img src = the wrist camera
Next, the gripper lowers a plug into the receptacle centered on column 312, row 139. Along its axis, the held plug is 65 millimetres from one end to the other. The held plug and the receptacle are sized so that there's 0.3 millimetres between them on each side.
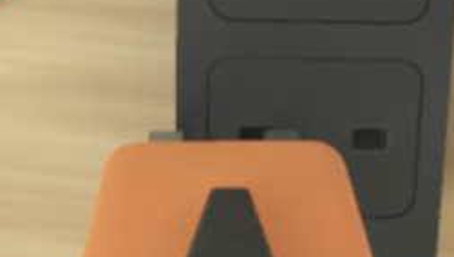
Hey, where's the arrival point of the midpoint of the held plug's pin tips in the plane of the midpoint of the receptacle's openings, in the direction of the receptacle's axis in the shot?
(223, 138)
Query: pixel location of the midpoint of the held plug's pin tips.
(223, 139)
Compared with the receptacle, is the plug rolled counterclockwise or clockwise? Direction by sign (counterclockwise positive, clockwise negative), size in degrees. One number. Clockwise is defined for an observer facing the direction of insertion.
1
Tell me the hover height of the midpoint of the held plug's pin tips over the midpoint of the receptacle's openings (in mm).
0.6
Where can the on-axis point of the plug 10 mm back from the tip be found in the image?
(224, 161)
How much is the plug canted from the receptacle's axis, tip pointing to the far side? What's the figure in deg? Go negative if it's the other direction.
0
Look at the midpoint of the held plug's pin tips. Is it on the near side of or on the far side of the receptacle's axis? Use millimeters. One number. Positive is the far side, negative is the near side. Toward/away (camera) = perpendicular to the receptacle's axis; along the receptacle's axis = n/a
-2.2
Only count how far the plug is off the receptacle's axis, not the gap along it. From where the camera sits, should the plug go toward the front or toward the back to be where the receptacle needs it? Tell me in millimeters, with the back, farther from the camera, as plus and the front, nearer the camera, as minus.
+2.2 mm
